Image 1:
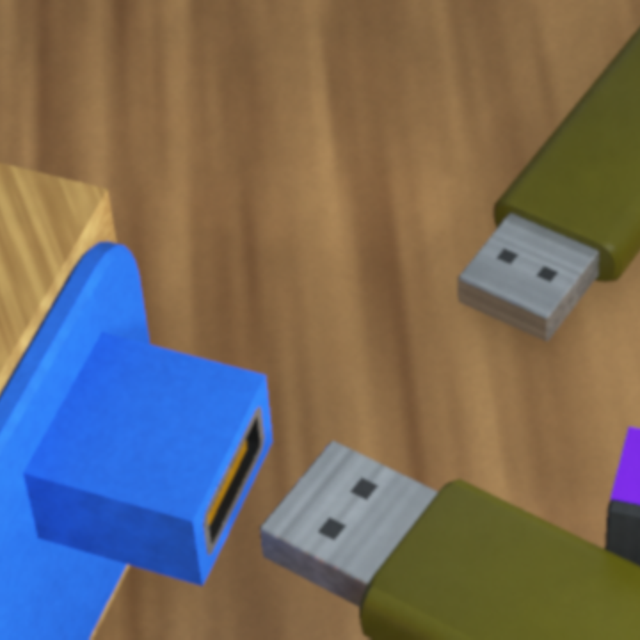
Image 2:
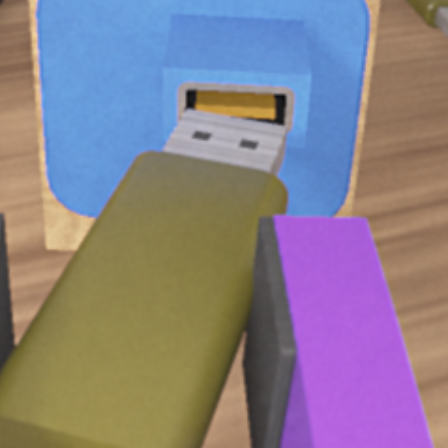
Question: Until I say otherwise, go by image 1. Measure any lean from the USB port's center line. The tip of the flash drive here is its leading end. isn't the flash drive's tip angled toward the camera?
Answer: no
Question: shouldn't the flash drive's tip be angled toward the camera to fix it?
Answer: yes
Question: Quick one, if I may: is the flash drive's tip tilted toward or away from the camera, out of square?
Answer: Away
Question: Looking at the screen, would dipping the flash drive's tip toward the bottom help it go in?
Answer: Yes
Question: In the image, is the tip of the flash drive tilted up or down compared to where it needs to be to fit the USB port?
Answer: up
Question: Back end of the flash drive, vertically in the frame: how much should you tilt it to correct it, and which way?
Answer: 10.5°, up
